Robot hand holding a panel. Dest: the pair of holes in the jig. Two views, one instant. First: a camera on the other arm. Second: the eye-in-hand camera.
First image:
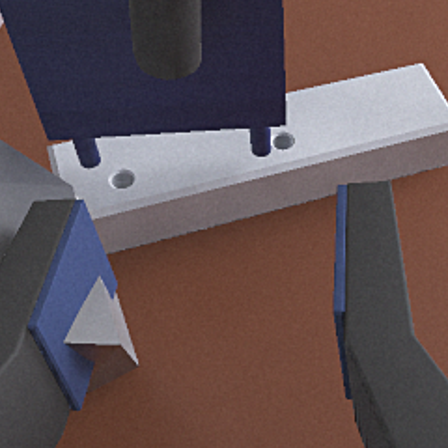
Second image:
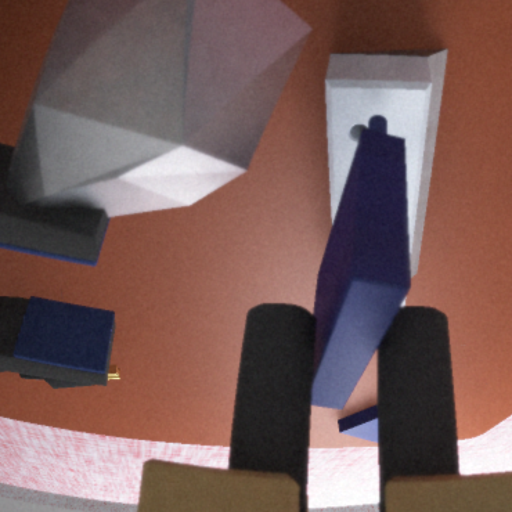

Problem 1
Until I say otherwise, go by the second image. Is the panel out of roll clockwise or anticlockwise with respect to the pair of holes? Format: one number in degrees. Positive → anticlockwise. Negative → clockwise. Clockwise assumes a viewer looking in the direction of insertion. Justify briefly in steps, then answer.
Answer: Across its leading end, its midline runs from (349, 178) to (366, 182)
Matched to the pair of holes, that would run from (349, 180) to (366, 181)
So it's rolled about 14° clockwise
=> -14
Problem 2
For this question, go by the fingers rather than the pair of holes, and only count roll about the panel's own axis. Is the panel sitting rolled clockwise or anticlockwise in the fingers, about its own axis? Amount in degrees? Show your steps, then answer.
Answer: Across its leading end, its midline runs from (349, 178) to (366, 182)
Square in the fingers, that would run from (349, 180) to (366, 181)
So it's rolled about 14° clockwise
=> 14° clockwise
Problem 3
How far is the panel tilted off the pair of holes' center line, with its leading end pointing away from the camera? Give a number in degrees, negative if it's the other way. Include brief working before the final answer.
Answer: If it were straight, the panel would be seen about 41° from end-on
It's seen about 40° from end-on
Its back end leans 41 - 40 = 1° nearer to the camera, so its leading end points further from the camera
=> 1
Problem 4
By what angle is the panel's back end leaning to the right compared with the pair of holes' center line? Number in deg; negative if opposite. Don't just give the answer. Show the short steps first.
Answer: Leading end at (357, 180)
30 mm back along its center line: (350, 274)
If it were straight, that would be at (353, 277)
The difference has a component of 2.9 px to the left
At about 4.85 px/mm, that's 2.9 / 4.85 = 0.6 mm
Its back end leans asin(0.6 / 30) = 1° that way, so its leading end points to the right
=> -1
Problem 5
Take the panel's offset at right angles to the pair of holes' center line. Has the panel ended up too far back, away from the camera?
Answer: No
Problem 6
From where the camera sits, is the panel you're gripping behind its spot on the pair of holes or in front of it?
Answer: In front
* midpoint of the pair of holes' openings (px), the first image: (204, 159)
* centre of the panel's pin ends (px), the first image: (177, 156)
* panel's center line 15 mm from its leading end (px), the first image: (168, 109)
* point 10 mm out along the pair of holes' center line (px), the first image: (200, 128)
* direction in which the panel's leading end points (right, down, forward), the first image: [-0.05, 0.60, 0.80]
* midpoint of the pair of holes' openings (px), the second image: (359, 189)
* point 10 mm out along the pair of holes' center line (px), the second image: (358, 216)
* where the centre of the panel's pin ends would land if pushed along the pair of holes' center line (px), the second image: (358, 172)
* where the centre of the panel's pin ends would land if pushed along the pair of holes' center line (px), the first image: (178, 166)
